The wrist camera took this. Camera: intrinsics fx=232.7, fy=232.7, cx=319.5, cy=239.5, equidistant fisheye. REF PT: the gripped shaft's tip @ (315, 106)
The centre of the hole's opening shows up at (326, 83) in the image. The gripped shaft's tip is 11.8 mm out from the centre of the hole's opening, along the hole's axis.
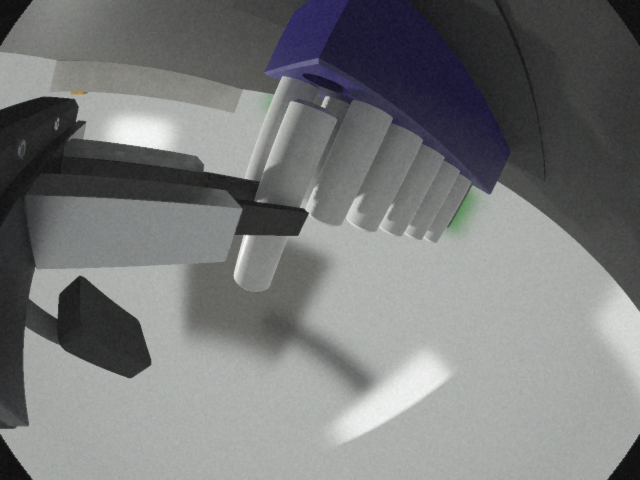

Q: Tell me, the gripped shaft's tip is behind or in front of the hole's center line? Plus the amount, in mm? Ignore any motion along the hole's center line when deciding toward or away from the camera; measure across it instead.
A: Can't tell exactly from this view: somewhere between 2 mm in front and 8 mm behind. A closer look or another angle would help.

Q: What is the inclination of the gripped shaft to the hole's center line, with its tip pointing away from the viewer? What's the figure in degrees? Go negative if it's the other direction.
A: 0

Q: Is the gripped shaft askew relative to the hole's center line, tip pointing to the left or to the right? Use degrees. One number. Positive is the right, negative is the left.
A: 0
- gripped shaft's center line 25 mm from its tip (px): (295, 155)
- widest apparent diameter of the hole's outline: 51 px
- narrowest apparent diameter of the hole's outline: 10 px
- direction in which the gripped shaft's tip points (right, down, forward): [0.39, -0.83, -0.41]
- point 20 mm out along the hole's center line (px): (308, 122)
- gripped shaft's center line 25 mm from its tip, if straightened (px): (295, 155)
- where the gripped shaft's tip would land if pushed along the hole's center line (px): (325, 83)
